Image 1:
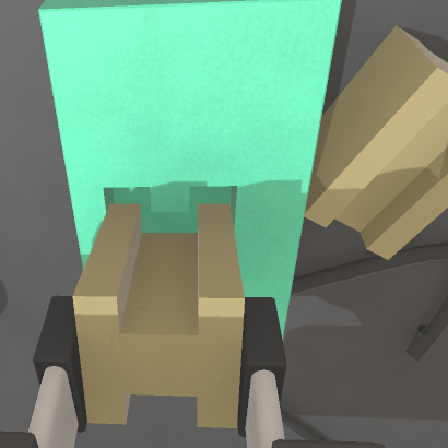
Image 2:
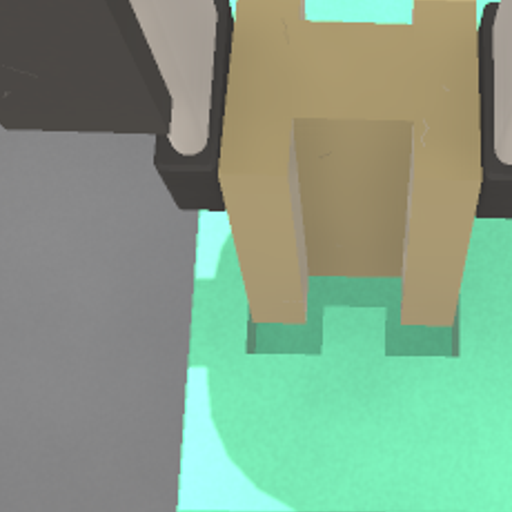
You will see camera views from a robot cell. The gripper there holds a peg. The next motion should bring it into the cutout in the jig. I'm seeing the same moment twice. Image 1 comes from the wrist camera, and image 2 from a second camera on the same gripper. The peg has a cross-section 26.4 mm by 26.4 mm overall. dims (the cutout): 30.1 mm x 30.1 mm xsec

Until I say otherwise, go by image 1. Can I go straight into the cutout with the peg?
Not yet. Tilt the peg's tail end 13° further from the camera, pivoting on its leading end. Then push it straight in.

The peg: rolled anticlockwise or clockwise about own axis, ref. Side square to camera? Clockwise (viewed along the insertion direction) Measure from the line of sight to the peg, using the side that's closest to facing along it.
Anticlockwise
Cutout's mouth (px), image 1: (170, 239)
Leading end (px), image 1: (169, 257)
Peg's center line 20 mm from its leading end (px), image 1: (165, 303)
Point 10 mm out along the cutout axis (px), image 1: (169, 266)
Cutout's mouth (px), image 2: (356, 251)
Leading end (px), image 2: (356, 235)
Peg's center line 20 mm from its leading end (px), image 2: (355, 162)
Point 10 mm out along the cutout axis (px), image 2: (356, 235)
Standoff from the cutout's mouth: 7.4 mm
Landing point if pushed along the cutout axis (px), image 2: (356, 247)
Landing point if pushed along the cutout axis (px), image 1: (170, 237)
